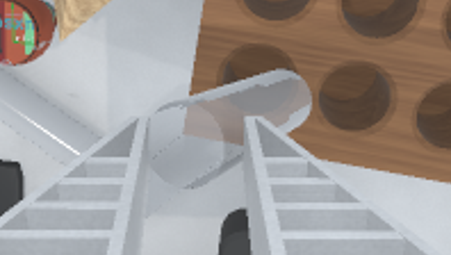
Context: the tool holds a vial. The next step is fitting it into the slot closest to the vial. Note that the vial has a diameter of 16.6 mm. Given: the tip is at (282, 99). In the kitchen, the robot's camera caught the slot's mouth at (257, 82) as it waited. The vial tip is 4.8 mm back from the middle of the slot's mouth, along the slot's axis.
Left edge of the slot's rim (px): (222, 82)
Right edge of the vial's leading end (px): (309, 101)
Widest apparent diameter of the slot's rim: 71 px
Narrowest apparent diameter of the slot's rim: 67 px
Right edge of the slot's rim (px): (292, 83)
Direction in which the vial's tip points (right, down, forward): [0.42, -0.18, 0.89]
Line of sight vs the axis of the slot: 18°
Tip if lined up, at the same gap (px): (256, 88)
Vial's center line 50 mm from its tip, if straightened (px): (285, 181)
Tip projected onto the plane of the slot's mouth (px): (282, 94)

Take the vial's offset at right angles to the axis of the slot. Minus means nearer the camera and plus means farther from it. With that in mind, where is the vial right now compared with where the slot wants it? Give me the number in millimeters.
+3.2 mm

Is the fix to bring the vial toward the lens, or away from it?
Toward the lens, 3.2 mm.

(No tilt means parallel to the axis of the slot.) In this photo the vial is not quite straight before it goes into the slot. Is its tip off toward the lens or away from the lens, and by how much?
Away from the lens, 11°

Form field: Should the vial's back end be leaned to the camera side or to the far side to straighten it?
The back end should be leaned 11° to the far side.

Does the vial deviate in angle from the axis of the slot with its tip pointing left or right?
Right

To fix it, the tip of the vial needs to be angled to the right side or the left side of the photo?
It needs to be angled to the left side.
